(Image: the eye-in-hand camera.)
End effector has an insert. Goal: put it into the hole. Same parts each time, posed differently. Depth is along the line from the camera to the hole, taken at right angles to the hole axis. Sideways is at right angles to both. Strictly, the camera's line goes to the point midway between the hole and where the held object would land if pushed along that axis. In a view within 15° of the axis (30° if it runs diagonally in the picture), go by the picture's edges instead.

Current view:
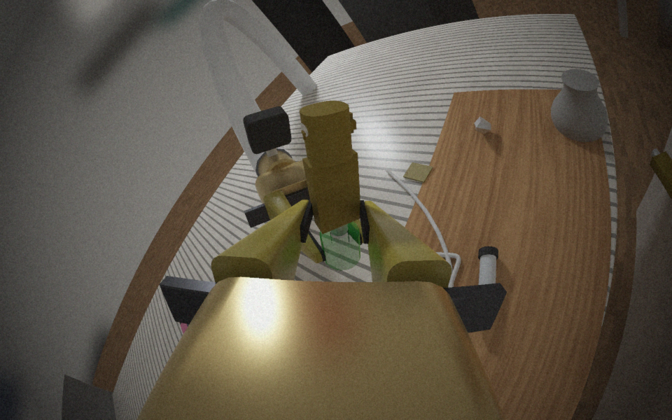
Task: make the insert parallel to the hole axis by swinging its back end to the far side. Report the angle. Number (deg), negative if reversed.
0
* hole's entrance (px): x=339, y=231
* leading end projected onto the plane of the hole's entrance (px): x=339, y=231
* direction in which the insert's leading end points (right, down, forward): [0.09, 0.76, 0.65]

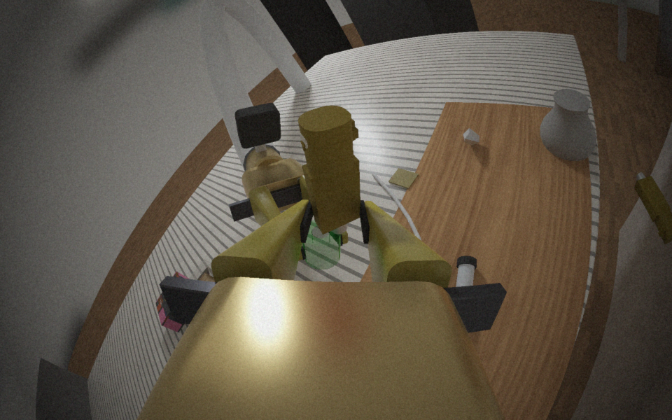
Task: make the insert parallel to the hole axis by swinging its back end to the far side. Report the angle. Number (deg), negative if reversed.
9
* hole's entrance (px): x=320, y=231
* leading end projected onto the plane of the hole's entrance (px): x=338, y=230
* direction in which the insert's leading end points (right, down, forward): [0.08, 0.64, 0.76]

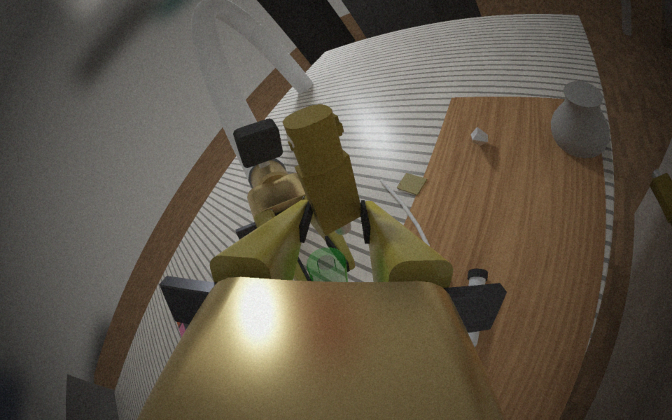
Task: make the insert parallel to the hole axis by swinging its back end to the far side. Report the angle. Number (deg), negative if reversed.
2
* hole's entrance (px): x=326, y=262
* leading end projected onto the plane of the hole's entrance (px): x=344, y=243
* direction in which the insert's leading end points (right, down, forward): [0.21, 0.68, 0.70]

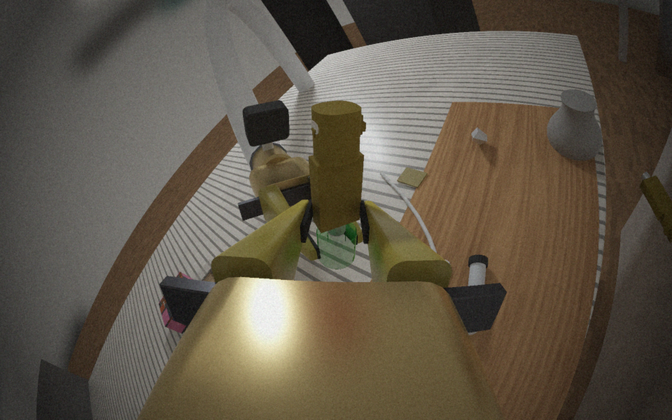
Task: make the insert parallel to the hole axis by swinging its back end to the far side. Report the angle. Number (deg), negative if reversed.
0
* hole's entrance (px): x=336, y=230
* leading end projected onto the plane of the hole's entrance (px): x=336, y=230
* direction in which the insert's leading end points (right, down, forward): [0.00, 0.76, 0.65]

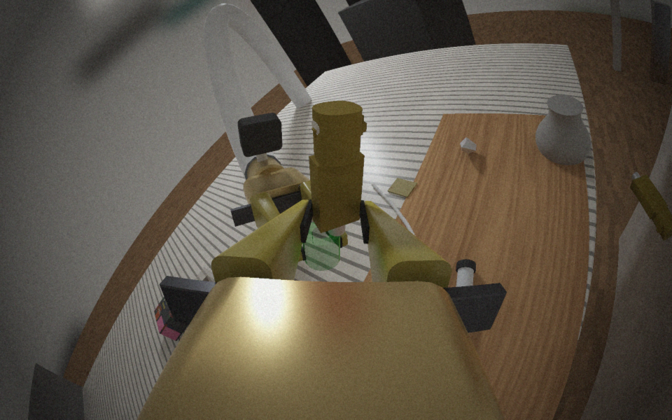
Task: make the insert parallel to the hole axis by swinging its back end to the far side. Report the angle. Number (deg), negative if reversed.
4
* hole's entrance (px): x=320, y=232
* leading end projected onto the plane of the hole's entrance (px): x=336, y=236
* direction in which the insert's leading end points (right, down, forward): [-0.01, 0.76, 0.65]

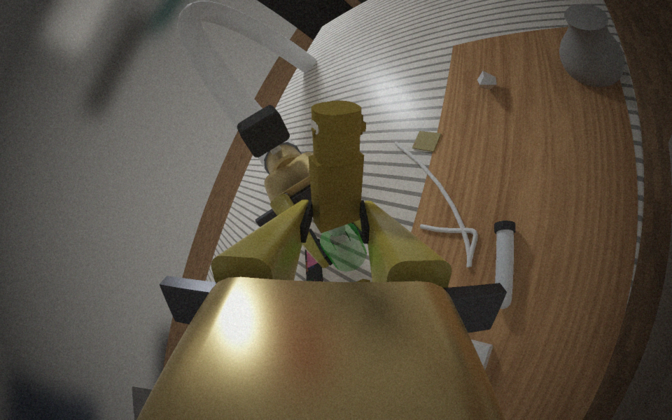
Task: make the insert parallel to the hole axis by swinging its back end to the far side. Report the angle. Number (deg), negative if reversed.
-1
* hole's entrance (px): x=338, y=237
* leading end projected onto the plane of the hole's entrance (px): x=338, y=233
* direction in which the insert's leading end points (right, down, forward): [0.00, 0.76, 0.65]

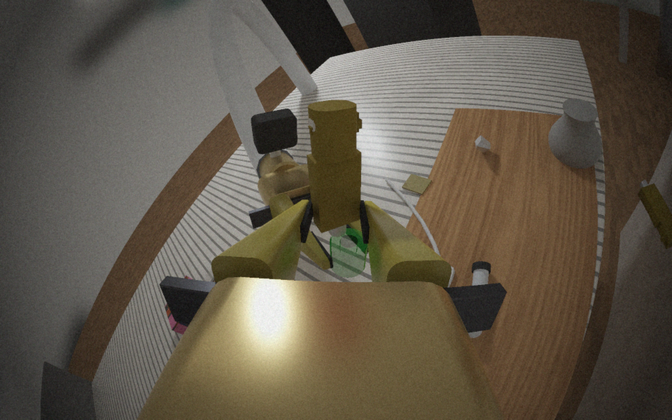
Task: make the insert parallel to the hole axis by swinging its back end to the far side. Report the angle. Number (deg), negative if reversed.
-3
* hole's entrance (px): x=348, y=241
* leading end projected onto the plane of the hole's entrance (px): x=337, y=242
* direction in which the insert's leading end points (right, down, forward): [0.03, 0.80, 0.60]

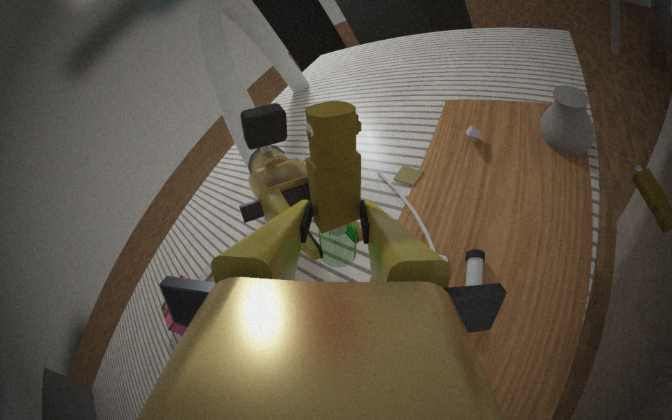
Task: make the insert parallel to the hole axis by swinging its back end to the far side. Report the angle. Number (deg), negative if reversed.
1
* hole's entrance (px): x=337, y=230
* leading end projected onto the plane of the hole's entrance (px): x=337, y=234
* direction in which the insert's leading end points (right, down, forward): [0.04, 0.75, 0.66]
